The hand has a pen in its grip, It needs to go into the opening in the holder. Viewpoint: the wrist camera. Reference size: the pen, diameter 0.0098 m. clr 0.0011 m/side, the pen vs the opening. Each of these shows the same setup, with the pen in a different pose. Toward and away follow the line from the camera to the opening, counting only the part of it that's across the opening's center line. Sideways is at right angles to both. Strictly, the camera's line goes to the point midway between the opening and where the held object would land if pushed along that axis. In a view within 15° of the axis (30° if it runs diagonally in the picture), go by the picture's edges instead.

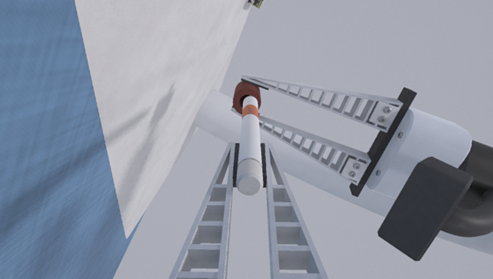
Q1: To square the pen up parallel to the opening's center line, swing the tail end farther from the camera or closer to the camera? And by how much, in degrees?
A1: 0 degrees

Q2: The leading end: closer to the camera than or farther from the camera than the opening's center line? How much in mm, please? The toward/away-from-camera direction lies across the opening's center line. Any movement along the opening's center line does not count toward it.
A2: 7.2 mm closer

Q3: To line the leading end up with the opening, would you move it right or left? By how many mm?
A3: 2.5 mm left

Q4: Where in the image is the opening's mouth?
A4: [246, 102]

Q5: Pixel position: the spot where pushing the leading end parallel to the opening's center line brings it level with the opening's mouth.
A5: [250, 93]

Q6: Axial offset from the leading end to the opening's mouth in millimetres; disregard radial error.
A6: Unclear from this far: roughly 0 to 19 mm. A closer look would settle it.

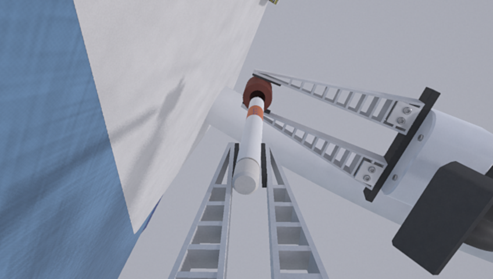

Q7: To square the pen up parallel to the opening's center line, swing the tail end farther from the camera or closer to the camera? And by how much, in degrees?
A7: 0 degrees

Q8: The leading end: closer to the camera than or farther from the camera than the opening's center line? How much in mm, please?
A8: 0.8 mm closer

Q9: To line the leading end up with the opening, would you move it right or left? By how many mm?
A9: 0.2 mm left

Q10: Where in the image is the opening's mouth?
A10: [257, 98]

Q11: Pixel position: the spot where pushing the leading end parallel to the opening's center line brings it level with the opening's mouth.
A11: [257, 97]

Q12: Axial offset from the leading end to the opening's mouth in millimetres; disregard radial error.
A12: Unclear from this far: roughly 0 to 10 mm. A closer look would settle it.

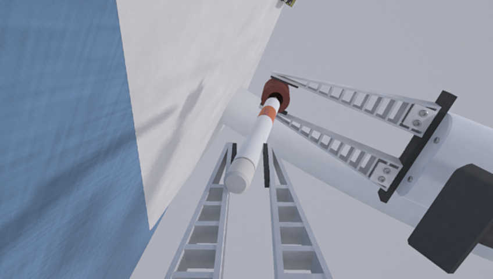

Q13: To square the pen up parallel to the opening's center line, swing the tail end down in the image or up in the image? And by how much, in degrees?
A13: 0 degrees

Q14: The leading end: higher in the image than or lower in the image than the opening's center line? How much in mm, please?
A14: 3.8 mm higher

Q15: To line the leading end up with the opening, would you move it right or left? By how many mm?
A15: 0.2 mm left

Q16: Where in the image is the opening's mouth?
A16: [275, 99]

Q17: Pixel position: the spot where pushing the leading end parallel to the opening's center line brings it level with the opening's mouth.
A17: [275, 94]

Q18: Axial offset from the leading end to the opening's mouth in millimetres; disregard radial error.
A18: Unclear from this far: roughly 0 to 19 mm. A closer look would settle it.

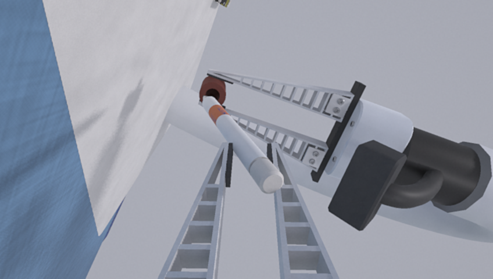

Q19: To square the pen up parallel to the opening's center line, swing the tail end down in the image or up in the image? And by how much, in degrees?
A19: 1 degree up

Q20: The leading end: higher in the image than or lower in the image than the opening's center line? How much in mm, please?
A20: 7.5 mm higher

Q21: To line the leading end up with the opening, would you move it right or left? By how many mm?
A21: 5.0 mm right

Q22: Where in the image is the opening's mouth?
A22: [212, 95]

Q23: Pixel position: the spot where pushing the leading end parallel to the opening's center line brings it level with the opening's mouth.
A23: [205, 86]

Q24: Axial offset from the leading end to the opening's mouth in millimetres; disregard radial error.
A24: Unclear from this far: roughly 14 to 40 mm. A closer look would settle it.

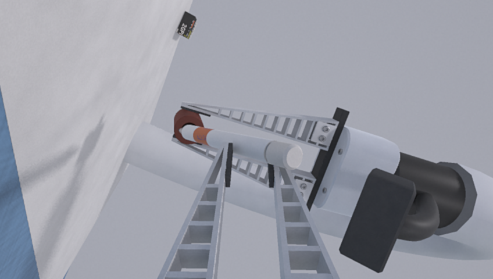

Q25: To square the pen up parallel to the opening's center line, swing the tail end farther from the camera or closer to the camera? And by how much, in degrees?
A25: 8 degrees farther

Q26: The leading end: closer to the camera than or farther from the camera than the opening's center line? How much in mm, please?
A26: 1.9 mm closer

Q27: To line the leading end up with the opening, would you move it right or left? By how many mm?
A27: 7.4 mm right

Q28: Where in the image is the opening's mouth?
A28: [189, 130]

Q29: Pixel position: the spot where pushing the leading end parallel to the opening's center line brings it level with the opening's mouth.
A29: [178, 129]

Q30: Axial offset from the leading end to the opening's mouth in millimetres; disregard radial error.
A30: Unclear from this far: roughly 0 to 13 mm. A closer look would settle it.

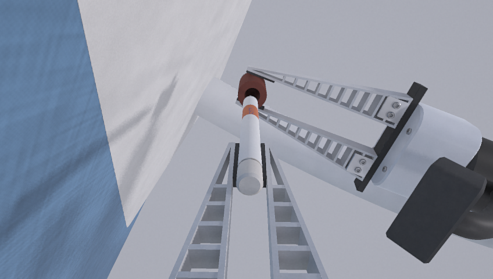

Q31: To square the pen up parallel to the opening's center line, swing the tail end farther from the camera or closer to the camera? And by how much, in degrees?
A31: 3 degrees farther

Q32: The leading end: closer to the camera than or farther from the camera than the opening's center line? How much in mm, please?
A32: 0.7 mm closer

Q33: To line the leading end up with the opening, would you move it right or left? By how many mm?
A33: 1.4 mm right

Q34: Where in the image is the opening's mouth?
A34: [252, 95]

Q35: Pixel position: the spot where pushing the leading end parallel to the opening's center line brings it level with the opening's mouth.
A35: [250, 94]

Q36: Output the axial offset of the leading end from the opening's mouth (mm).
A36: 3.5

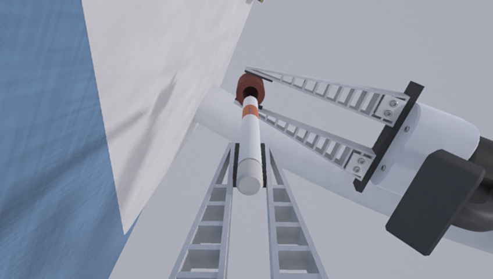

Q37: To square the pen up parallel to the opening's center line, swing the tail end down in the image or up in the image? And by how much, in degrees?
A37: 0 degrees

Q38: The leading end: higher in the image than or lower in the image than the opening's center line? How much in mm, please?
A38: 0.0 mm

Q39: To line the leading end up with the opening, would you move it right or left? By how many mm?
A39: 0.0 mm

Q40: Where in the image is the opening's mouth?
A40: [250, 94]

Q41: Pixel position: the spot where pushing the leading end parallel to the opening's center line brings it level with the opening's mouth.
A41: [250, 94]

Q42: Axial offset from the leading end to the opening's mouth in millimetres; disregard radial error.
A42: Unclear when looking along the axis: roughly 0 to 16 mm. A look from the side would help.

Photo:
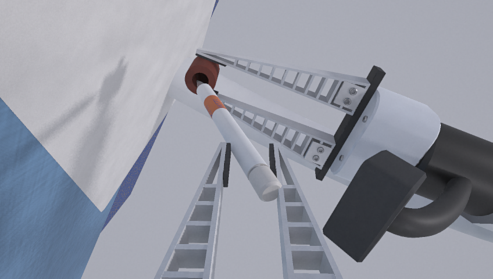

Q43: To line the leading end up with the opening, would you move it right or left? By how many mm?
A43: 1.7 mm right

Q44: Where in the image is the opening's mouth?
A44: [200, 80]

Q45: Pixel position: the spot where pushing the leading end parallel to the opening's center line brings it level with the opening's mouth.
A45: [197, 80]

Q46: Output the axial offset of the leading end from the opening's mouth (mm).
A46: 0.3
